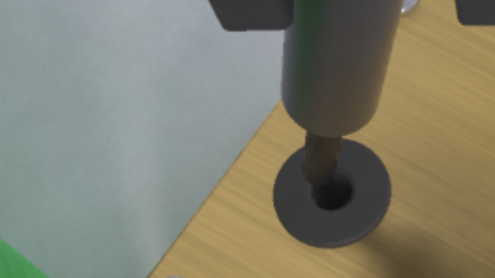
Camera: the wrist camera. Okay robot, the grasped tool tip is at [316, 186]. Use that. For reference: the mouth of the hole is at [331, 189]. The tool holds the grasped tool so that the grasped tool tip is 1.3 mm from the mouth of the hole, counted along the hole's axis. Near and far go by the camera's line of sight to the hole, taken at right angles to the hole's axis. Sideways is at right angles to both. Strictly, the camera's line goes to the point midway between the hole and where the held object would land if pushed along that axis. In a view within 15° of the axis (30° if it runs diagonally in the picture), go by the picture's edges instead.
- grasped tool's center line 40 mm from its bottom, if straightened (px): [240, 33]

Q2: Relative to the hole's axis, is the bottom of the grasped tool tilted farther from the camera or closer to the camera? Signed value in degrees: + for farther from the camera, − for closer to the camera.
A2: +7

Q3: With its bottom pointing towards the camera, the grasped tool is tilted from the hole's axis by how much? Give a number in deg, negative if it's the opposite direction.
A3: -7
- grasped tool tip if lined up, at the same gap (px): [329, 186]

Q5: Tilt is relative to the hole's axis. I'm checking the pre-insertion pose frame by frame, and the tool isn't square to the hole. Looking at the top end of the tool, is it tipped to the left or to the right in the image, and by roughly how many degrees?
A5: To the right, about 11°
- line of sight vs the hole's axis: 24°
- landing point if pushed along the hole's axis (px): [318, 190]
